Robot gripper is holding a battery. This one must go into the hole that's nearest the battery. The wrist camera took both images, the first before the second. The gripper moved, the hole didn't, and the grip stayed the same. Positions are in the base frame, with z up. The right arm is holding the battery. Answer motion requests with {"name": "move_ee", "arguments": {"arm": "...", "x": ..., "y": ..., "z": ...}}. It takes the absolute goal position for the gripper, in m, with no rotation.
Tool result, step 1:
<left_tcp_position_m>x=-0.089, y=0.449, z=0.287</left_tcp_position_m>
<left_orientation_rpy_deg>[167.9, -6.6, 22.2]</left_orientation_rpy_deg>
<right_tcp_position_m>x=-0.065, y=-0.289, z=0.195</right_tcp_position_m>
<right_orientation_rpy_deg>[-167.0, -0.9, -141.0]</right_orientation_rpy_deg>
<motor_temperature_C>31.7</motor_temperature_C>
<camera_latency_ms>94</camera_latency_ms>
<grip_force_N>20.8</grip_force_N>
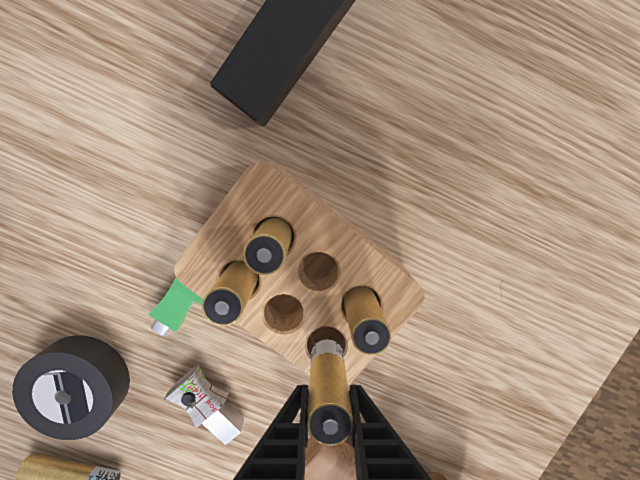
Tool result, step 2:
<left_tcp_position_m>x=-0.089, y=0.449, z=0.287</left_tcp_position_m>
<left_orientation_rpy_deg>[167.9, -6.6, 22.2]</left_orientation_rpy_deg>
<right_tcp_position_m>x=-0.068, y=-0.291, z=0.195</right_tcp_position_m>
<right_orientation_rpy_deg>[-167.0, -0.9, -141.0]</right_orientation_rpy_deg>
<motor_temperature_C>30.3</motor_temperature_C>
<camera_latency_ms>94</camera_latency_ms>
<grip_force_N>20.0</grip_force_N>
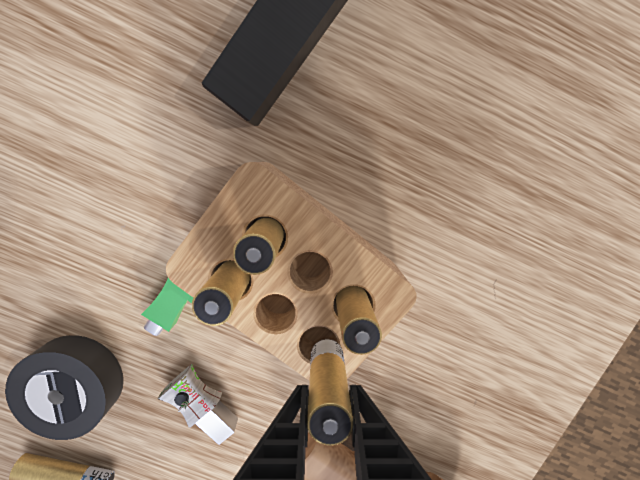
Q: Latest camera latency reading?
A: 94 ms
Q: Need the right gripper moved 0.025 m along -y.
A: {"name": "move_ee", "arguments": {"arm": "right", "x": -0.068, "y": -0.316, "z": 0.195}}
